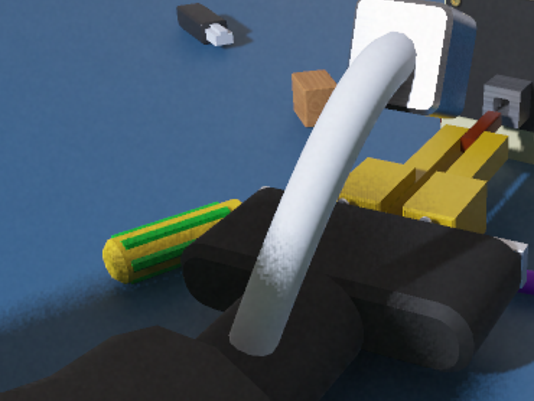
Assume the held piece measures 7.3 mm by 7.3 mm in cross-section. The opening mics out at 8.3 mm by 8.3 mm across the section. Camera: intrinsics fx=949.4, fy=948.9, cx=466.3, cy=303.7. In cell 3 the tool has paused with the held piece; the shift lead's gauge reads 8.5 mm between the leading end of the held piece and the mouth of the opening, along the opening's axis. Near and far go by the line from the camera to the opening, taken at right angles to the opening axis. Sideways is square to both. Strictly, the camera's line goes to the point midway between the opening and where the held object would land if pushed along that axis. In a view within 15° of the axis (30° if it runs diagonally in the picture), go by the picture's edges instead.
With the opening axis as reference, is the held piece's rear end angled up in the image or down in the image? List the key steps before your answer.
Tip at (494, 118)
30 mm back along its center line: (469, 144)
If it were straight, that would be at (467, 142)
The difference has a component of 2.3 px down in the image
At about 2.29 px/mm, that's 2.3 / 2.29 = 1.0 mm
Its rear end leans asin(1.0 / 30) = 2° that way, so its tip points up in the image
Final answer: down
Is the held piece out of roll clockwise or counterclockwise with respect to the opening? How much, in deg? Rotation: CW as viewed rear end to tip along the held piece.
counterclockwise, 1°
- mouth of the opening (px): (501, 106)
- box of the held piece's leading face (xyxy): [486, 110, 501, 127]
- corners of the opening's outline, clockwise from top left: (493, 96), (509, 100), (508, 116), (492, 113)
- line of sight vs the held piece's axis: 31°
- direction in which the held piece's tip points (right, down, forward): [0.39, -0.53, 0.76]
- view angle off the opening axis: 30°
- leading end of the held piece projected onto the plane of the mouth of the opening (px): (501, 112)
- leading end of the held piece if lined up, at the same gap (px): (494, 112)
